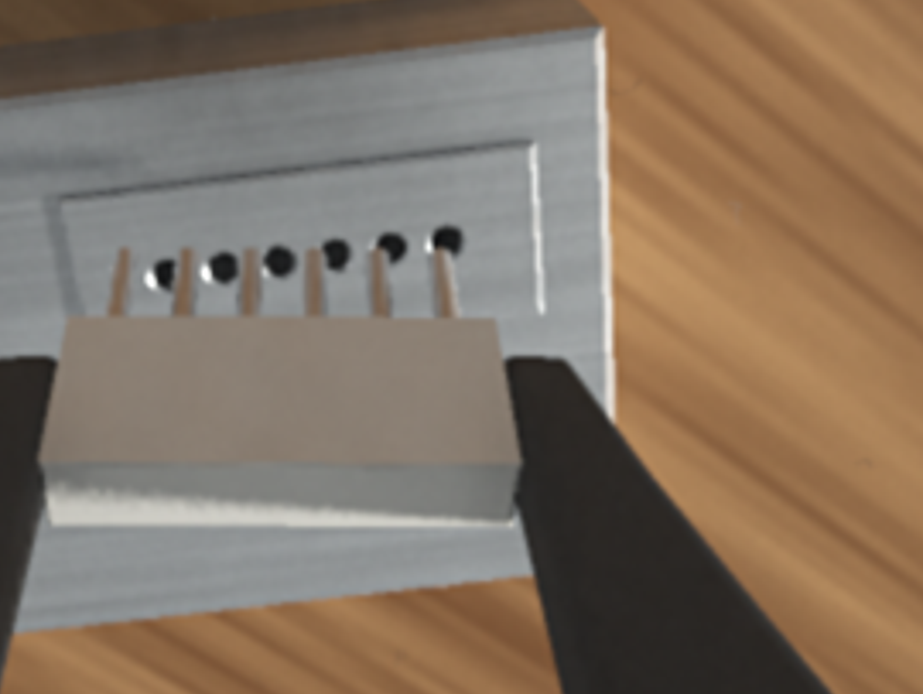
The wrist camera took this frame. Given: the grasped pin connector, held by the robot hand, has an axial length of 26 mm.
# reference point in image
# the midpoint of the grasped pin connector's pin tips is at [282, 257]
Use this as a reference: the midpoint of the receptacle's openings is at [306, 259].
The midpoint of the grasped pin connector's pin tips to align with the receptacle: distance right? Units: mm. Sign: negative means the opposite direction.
+2.1

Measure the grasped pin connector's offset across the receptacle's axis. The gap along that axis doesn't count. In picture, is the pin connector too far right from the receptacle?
No

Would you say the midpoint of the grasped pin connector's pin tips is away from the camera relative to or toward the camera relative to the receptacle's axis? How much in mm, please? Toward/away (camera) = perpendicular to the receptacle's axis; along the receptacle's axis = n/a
5.5 mm toward

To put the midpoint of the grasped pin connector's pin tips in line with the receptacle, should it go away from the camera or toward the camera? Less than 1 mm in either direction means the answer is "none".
Away

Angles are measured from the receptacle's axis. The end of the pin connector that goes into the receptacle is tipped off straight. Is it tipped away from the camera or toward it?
toward

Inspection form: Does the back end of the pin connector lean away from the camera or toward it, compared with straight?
The back end leans 14° away from the camera.

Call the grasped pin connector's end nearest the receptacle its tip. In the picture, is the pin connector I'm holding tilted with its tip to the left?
No

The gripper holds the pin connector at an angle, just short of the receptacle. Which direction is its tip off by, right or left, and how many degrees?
Right, 3 degrees

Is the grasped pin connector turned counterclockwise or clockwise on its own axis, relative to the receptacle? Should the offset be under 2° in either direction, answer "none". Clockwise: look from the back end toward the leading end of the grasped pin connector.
Clockwise

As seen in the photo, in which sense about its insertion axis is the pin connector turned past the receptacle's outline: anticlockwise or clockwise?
clockwise
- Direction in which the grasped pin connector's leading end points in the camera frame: [0.01, -0.60, 0.80]
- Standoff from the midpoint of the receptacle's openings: 11.5 mm
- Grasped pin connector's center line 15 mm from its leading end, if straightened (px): [287, 341]
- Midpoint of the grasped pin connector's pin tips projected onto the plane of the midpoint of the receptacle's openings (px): [279, 205]
